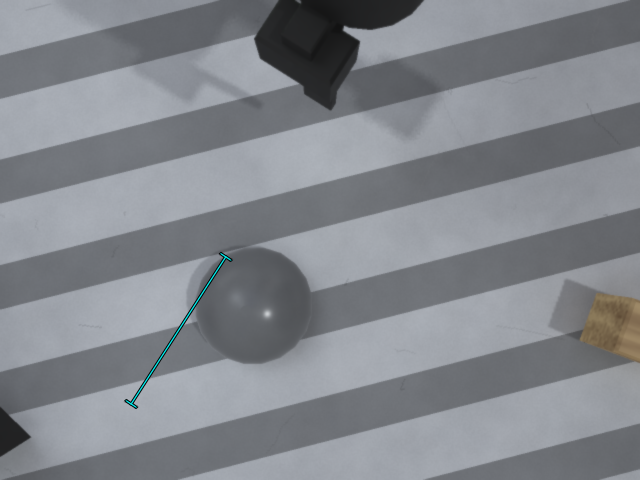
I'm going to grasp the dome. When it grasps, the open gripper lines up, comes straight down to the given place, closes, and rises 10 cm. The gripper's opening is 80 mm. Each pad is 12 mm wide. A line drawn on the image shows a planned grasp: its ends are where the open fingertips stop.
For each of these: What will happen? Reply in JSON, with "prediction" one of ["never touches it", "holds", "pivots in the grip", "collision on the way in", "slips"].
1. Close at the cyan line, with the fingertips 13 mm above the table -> {"prediction": "collision on the way in"}
